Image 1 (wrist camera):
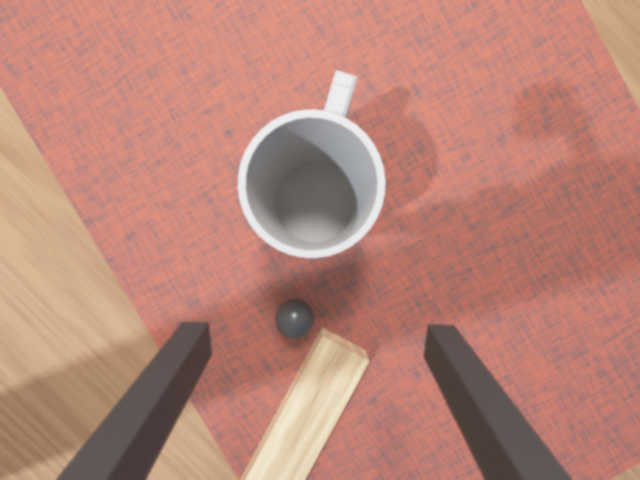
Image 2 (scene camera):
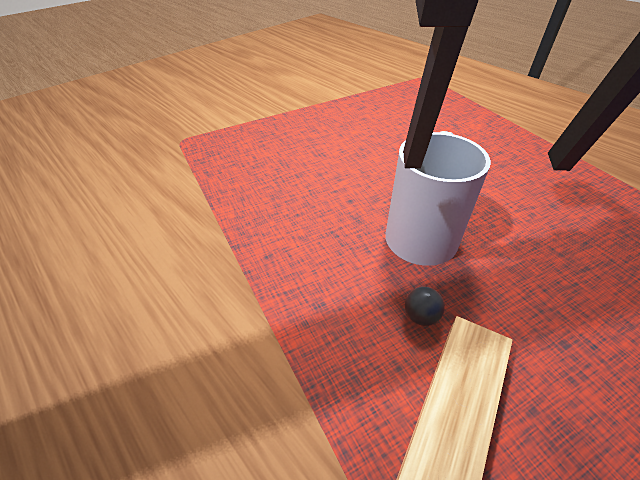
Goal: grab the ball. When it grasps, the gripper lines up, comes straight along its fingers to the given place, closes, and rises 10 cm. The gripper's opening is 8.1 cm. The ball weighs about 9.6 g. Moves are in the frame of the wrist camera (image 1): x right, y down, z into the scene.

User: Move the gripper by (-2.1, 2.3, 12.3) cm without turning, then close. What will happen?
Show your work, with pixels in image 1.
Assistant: Open fingertips: (242, 314) and (343, 315)
Their height above the table: 1.2 cm
Way in: clear.
The fingers overlap it by 2.0 cm from their tips.
Width at the pads: 3.0 cm
Once gripped, the pads press on it head-on.
Weight: about 9.6 g
Center of mass: (294, 318)
The pads can hold that.
Answer: It's held firmly, and lifts cleanly.

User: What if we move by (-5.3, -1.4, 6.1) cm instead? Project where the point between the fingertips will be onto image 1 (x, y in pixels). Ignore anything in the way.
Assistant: (227, 279)

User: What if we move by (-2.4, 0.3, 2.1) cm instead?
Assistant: (266, 329)

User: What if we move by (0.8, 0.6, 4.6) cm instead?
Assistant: (333, 320)

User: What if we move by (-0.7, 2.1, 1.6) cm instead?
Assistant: (301, 372)
